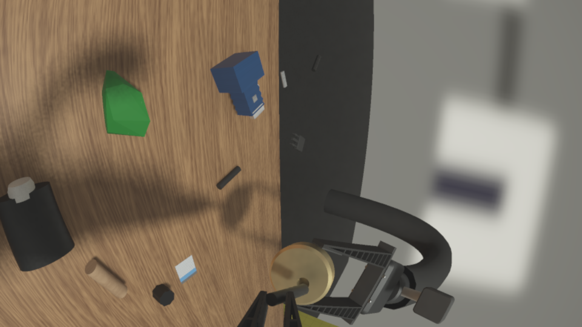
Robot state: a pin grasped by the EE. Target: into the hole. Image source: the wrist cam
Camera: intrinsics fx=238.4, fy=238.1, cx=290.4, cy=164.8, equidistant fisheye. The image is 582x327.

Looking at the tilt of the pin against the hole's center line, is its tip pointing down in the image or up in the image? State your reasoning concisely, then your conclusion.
Tip at (303, 289)
30 mm back along its center line: (279, 297)
If it were straight, that would be at (290, 305)
The difference has a component of 6.3 px up in the image
At about 1.49 px/mm, that's 6.3 / 1.49 = 4.2 mm
Its rear end leans asin(4.2 / 30) = 8° that way, so its tip points down in the image
Answer: Down
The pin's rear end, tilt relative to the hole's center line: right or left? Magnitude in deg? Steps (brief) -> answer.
Tip at (303, 289)
30 mm back along its center line: (279, 297)
If it were straight, that would be at (290, 305)
The difference has a component of 11.4 px left
At about 1.63 px/mm, that's 11.4 / 1.63 = 7.0 mm
Its rear end leans asin(7.0 / 30) = 13° that way, so its tip points right
Answer: Left, 13°
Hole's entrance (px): (302, 283)
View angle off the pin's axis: 30°
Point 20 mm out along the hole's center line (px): (295, 292)
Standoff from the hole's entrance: 11.7 mm
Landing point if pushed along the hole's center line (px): (307, 284)
